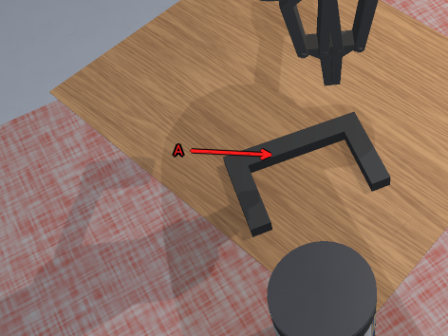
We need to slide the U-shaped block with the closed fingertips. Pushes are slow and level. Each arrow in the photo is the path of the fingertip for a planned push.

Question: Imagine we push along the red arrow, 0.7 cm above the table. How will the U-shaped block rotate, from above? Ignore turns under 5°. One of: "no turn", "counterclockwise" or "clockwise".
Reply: counterclockwise
